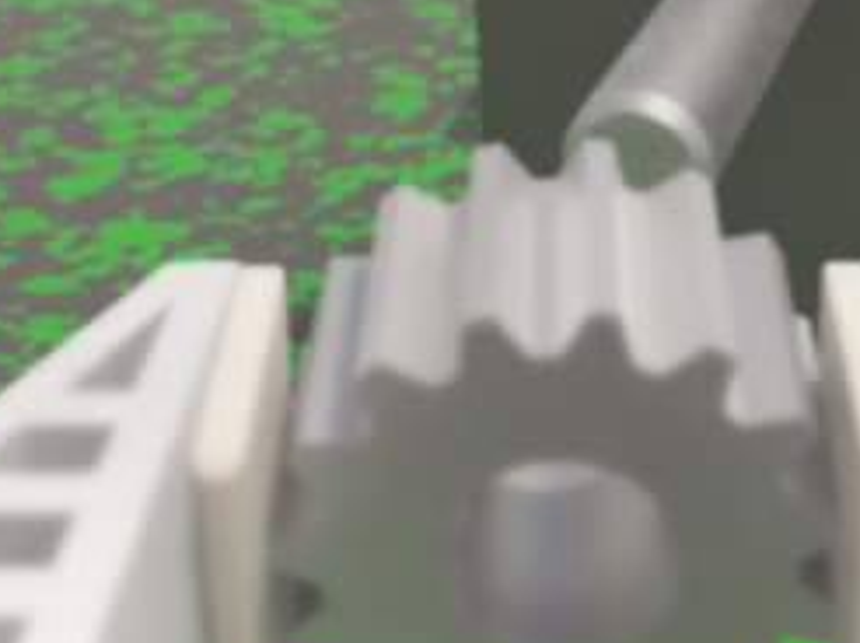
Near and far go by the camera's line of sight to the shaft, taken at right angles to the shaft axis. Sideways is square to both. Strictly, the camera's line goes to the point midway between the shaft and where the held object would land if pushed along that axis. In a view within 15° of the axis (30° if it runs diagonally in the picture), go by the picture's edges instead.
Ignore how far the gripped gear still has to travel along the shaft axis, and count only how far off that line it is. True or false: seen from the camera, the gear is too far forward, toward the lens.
True

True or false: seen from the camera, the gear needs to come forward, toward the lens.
False

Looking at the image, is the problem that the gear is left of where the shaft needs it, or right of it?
It's right of it.

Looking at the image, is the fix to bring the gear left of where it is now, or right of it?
The fix is to bring it left.

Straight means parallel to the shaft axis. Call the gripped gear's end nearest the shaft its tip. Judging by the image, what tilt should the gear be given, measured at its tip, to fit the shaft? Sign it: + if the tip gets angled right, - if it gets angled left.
16°
